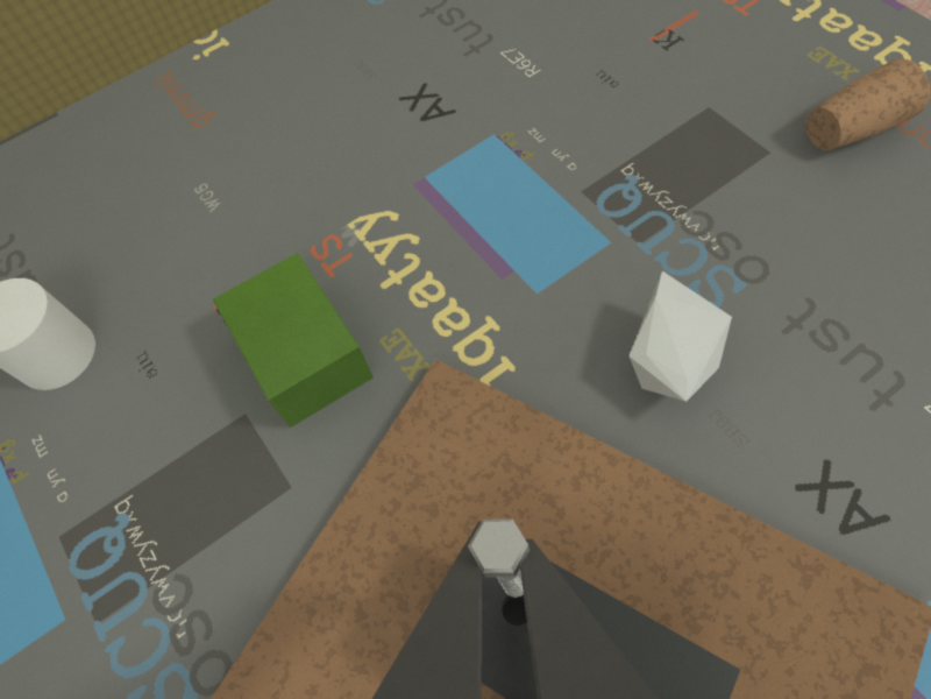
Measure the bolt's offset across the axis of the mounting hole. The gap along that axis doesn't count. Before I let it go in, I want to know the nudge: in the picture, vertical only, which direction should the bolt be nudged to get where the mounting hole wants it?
Down

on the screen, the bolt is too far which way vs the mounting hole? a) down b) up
b

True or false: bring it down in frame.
True

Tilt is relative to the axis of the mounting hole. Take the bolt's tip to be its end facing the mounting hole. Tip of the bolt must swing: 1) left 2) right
1

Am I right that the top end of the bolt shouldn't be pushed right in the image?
No
